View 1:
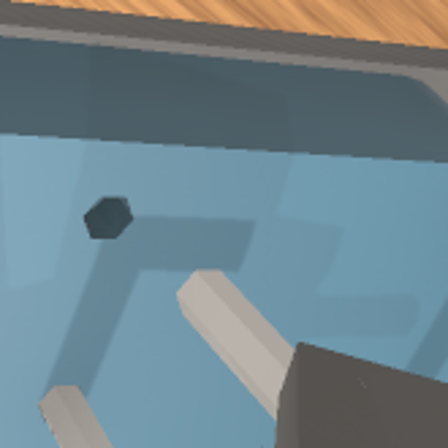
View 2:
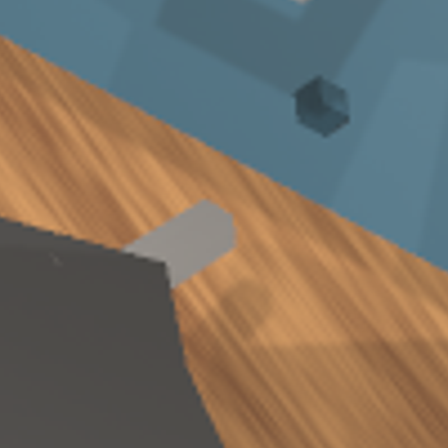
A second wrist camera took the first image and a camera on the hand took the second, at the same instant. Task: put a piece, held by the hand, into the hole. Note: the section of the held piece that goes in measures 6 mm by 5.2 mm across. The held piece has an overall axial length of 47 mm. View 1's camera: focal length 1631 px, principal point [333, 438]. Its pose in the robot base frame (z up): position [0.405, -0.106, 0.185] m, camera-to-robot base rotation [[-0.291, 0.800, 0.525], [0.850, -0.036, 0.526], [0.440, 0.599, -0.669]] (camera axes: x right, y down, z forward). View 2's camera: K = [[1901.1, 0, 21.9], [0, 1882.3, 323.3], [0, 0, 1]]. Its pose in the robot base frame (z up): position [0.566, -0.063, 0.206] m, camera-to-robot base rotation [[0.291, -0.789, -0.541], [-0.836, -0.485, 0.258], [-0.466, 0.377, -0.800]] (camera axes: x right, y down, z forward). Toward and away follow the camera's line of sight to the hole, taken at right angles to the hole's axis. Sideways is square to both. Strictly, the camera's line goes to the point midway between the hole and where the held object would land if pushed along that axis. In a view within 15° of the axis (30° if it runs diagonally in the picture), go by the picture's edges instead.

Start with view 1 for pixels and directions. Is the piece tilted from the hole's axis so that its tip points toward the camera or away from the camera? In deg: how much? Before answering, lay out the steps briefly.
If it were straight, the piece would be seen about 41° from end-on
It's seen about 44° from end-on
Its back end leans 44 - 41 = 3° away from the camera, so its tip points toward the camera
Final answer: 3° toward
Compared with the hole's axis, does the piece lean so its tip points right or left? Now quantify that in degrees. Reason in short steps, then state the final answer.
Tip at [199, 290]
10 mm back along its center line: [247, 343]
If it were straight, that would be at [238, 344]
The difference has a component of 8.1 px right
At about 10.1 px/mm, that's 8.1 / 10.1 = 0.8 mm
Its back end leans asin(0.8 / 10) = 5° that way, so its tip points left
Final answer: 5° left
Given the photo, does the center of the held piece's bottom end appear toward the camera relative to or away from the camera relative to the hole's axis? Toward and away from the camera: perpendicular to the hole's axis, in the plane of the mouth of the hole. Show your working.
View 1: tip at [199, 290], hole at [108, 217]
View 2: tip at [210, 228], hole at [321, 106]
Let g be the gap along the axis, d the offset away from view 1's camera, and s the offset to the right in view 1
s ≈ 3.6 mm
In view 1 it looks 11.2 mm out along the axis: 0.6 g + 0.8 d - 0.01 s = 11.2
In view 2 it looks 2.1 mm across the axis (down is positive): -0.92 d - 0.39 s = 2.1
Solving: g = 23.8 mm, d = -3.8 mm
Final answer: toward
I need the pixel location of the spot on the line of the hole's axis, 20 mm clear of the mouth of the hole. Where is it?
[174, 313]
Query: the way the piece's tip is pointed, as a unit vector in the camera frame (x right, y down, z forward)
[-0.52, -0.58, 0.62]
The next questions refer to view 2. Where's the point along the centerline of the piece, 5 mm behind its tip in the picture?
[184, 245]
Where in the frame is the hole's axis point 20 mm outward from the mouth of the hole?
[246, 169]
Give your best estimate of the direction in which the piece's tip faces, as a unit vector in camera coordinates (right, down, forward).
[0.55, -0.34, 0.76]
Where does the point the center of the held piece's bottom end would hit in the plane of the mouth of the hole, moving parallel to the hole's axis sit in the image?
[302, 150]
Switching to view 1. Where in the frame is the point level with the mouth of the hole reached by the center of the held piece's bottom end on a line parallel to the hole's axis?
[119, 177]
